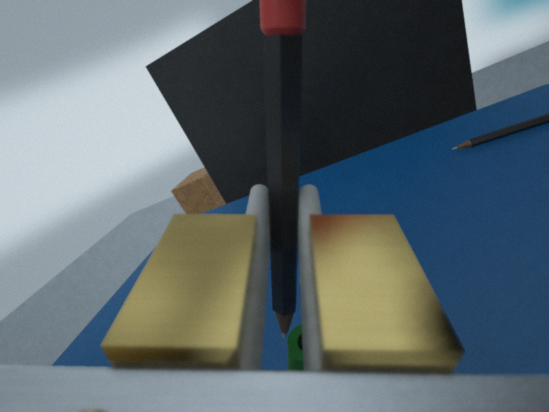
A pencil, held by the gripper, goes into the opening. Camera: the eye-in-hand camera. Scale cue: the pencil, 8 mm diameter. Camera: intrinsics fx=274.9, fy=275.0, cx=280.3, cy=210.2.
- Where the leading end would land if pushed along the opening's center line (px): [284, 355]
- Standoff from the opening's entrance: 9.5 mm
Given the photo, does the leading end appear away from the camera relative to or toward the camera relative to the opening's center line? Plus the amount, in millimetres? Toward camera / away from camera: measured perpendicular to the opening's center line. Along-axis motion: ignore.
Toward, 6.0 mm
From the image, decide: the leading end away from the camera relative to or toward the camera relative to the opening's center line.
Toward
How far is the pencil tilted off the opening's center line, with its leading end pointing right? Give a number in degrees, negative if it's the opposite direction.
0.0
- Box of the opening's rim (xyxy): [297, 331, 321, 353]
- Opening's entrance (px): [309, 342]
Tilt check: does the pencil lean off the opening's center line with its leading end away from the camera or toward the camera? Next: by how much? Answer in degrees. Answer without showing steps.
0.0 deg
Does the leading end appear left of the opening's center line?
Yes
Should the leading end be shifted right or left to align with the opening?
Right
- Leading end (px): [284, 338]
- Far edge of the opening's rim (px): [309, 331]
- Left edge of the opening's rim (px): [297, 341]
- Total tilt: 0.0 deg
